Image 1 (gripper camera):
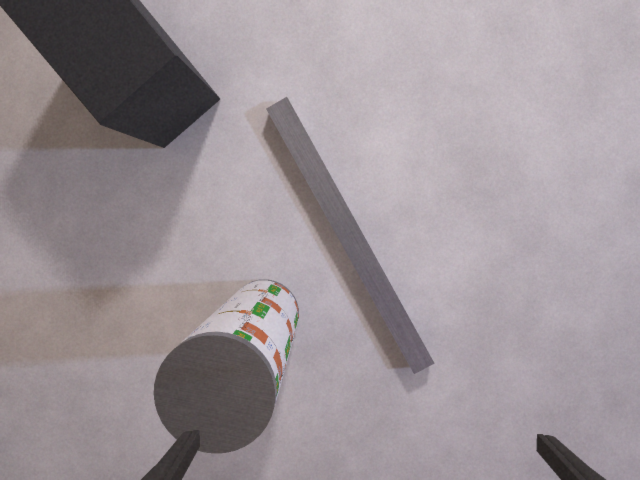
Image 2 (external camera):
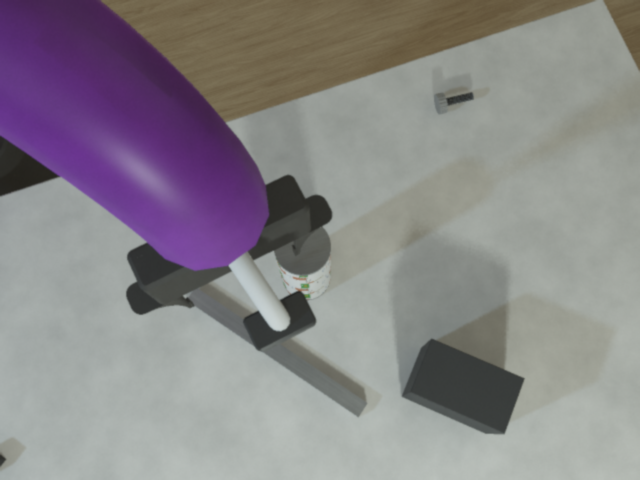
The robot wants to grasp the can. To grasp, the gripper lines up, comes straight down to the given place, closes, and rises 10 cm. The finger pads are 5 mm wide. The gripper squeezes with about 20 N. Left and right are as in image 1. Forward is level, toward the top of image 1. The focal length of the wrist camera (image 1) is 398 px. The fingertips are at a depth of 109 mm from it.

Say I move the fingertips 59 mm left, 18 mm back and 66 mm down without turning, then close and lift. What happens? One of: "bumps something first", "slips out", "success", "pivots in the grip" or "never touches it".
success
